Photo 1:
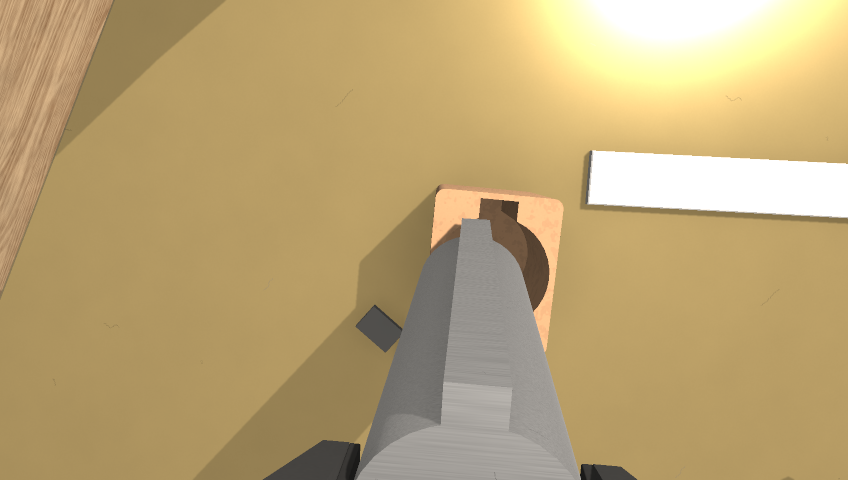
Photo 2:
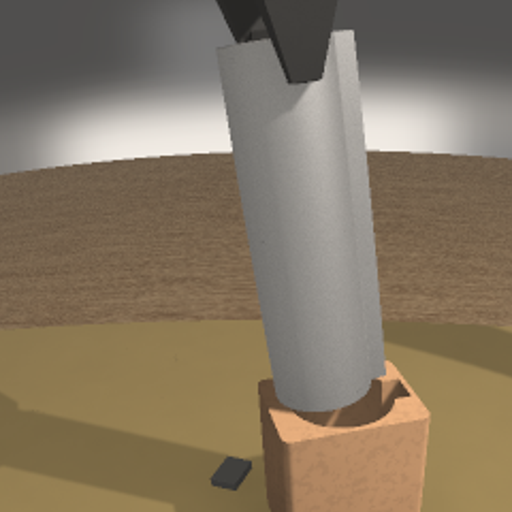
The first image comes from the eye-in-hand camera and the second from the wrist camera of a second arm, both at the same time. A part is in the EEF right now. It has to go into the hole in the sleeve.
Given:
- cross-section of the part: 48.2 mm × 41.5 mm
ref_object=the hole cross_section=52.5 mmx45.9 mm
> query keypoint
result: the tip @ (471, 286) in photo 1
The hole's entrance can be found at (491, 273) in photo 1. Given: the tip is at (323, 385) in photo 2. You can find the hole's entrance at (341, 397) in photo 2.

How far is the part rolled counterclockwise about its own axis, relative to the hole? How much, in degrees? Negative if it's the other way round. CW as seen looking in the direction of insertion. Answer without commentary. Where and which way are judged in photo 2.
2
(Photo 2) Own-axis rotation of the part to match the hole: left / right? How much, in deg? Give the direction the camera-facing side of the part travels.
left, 2°
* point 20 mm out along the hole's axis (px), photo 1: (496, 282)
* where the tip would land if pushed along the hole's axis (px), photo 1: (470, 285)
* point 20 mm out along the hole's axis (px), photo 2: (341, 357)
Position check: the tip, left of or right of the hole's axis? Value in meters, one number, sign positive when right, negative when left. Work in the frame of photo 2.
-0.0078
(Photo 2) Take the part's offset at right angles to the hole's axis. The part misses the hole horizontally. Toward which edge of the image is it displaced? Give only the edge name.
left
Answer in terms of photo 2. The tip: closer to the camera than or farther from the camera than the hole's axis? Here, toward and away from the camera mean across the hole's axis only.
farther
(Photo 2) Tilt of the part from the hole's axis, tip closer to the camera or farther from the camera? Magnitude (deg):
closer, 1°
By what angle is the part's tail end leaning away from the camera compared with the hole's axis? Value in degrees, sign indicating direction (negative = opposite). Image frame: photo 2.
1
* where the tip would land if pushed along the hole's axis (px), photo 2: (323, 390)
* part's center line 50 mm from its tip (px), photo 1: (470, 331)
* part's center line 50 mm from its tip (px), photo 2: (308, 279)
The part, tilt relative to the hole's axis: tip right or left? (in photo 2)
right
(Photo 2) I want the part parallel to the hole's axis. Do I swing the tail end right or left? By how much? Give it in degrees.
right, 6°
